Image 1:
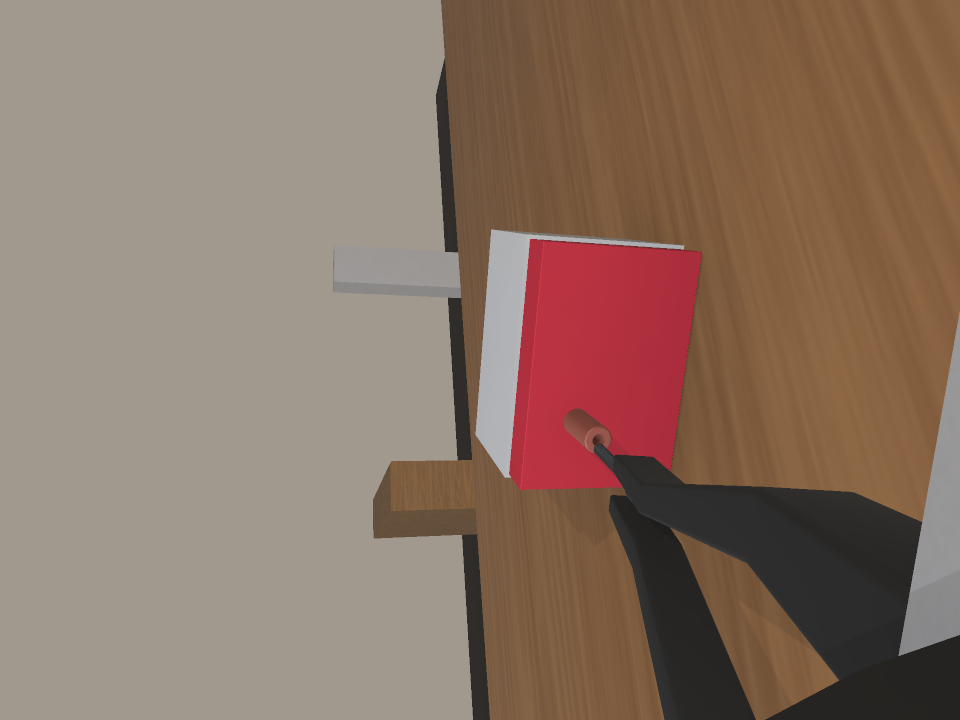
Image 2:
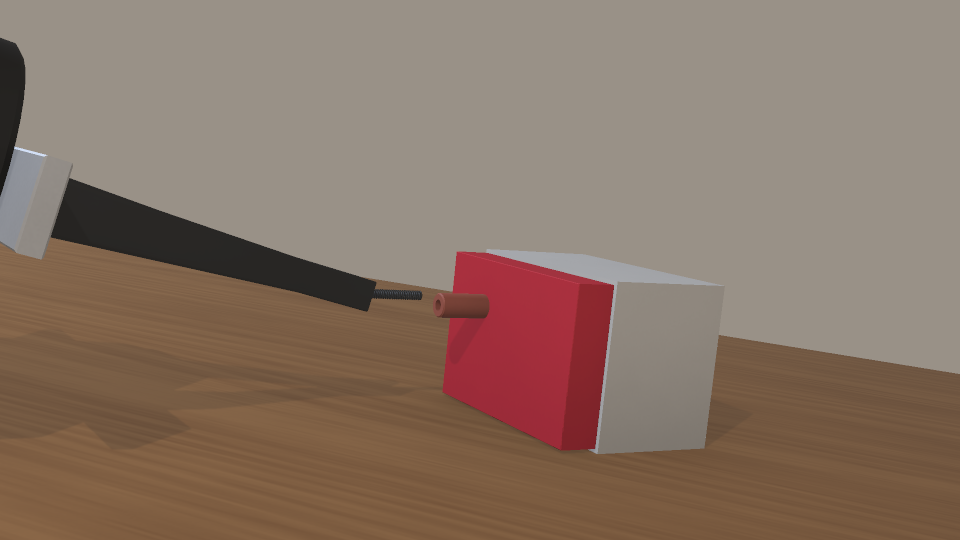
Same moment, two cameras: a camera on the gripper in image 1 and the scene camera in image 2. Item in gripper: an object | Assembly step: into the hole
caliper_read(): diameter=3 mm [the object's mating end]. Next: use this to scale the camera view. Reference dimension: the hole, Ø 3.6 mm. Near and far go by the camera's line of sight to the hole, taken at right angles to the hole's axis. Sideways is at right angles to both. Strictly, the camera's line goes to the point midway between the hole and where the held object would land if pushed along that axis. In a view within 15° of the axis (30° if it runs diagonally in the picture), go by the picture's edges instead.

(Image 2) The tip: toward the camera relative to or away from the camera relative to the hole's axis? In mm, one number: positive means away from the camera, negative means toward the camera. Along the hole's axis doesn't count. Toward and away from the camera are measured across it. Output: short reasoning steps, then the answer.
Image 2: tip at (420, 295), hole at (438, 305)
Image 1: tip at (598, 448), hole at (598, 440)
Let g be the gap along the axis, d the offset away from image 2's camera, and s the offset downward in image 2
s ≈ -2.8 mm
In image 2 it looks 5.4 mm out along the axis: 0.88 g + 0.48 d = 5.4
In image 1 it looks 1.6 mm across the axis (down is positive): 0.7 d - 0.71 s = 1.6
Solving: g = 6.4 mm, d = -0.6 mm
Final answer: -0.6

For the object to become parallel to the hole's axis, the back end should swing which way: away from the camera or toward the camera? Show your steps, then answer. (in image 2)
If it were straight, the object would be seen about 62° from end-on
It's seen about 67° from end-on
Its back end leans 67 - 62 = 5° away from the camera, so its tip points toward the camera
Final answer: Toward

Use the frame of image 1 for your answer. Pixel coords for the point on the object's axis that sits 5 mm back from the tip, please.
(606, 456)

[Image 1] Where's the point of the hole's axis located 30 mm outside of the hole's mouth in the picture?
(653, 486)

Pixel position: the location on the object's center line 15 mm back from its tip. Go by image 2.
(374, 293)

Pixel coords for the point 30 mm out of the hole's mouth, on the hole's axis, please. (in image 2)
(347, 302)

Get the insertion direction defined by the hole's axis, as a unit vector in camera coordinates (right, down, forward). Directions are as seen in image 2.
[0.86, 0.04, 0.51]

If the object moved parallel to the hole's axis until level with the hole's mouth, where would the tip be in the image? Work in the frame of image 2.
(439, 296)

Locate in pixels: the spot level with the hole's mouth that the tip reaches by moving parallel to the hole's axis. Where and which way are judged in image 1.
(588, 439)
